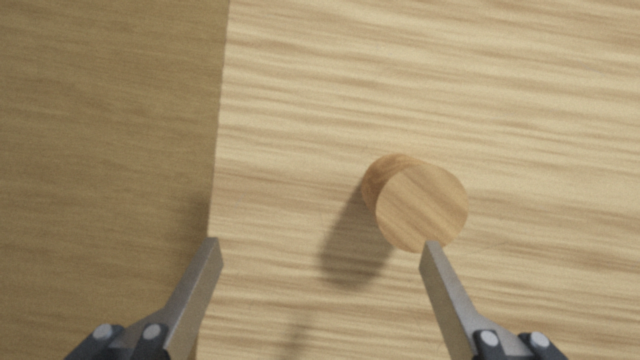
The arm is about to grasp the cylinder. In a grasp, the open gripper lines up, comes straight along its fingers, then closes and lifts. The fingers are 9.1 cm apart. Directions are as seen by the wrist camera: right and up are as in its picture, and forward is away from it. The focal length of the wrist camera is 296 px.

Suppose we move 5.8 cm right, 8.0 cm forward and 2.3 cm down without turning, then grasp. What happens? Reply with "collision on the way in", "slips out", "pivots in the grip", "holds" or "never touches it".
never touches it
